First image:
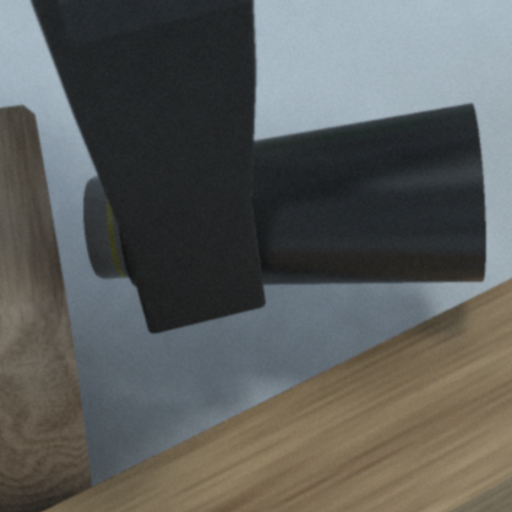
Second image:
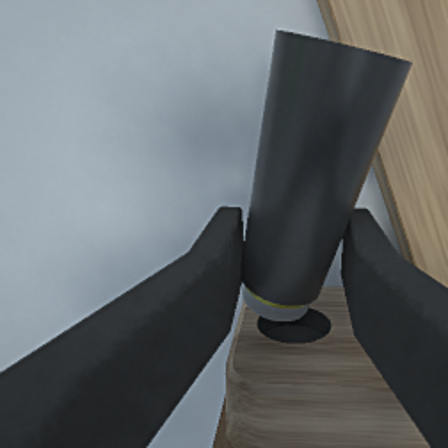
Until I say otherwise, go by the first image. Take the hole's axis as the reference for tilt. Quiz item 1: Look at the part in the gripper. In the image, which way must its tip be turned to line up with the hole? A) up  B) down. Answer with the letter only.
B

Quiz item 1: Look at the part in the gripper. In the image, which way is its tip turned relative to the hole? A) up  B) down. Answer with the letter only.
A

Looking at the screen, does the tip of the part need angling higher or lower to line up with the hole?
Lower

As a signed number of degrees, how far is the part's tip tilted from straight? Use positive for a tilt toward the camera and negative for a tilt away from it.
-16°

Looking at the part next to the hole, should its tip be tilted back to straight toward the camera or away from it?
Its tip should be tilted back toward the camera.

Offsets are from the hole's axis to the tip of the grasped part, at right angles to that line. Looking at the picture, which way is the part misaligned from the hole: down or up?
Up

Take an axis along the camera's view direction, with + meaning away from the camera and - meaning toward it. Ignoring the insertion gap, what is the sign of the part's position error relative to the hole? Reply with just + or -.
+

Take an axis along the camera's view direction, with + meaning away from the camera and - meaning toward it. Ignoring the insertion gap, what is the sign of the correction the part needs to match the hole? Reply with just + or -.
-

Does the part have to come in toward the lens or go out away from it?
in
